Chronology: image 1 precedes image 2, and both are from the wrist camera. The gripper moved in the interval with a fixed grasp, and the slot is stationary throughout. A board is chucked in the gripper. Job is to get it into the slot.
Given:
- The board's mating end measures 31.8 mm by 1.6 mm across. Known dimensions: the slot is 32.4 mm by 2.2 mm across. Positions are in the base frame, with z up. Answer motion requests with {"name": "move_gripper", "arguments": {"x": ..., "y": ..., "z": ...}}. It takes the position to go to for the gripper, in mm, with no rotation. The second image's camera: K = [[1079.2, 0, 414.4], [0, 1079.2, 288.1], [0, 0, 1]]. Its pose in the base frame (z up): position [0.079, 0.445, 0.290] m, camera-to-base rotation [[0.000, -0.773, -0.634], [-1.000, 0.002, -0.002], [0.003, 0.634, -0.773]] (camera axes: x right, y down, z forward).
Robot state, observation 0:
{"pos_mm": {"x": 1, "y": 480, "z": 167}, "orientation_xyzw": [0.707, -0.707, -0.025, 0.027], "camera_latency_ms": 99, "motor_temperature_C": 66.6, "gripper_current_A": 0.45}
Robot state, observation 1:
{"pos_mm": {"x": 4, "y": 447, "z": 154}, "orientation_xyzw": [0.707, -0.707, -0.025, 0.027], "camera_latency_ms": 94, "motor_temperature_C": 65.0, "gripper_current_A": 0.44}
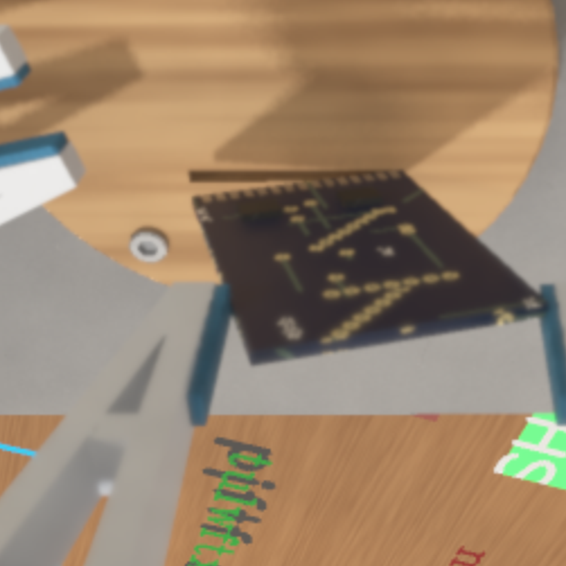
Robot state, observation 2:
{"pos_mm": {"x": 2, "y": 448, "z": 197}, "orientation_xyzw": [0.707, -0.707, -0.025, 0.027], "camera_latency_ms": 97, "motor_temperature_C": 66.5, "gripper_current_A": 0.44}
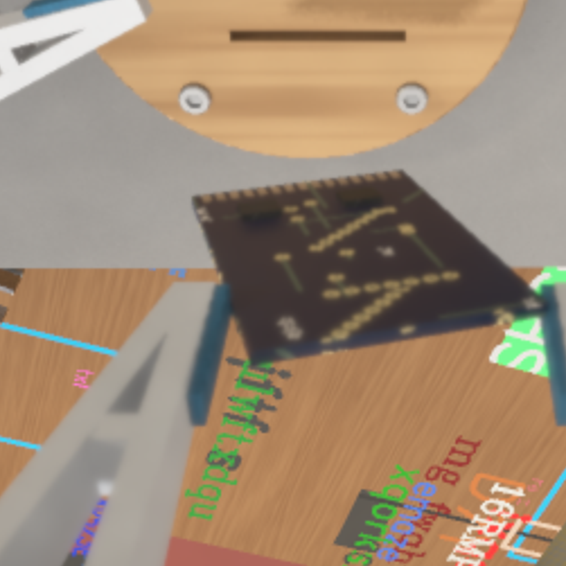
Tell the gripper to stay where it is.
{"name": "move_gripper", "arguments": {"x": 2, "y": 448, "z": 197}}
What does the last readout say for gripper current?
0.44 A
